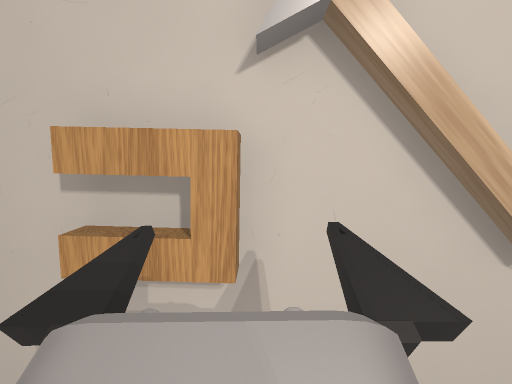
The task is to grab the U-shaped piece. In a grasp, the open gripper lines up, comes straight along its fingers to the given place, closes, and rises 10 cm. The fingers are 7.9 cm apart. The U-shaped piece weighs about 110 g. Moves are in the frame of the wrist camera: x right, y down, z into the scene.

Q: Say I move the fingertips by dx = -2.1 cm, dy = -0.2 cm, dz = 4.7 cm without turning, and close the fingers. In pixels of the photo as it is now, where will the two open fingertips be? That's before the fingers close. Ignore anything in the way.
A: (150, 216) and (273, 214)

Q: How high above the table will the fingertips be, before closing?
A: 2.0 cm

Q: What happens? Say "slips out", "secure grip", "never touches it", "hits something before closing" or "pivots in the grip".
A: secure grip
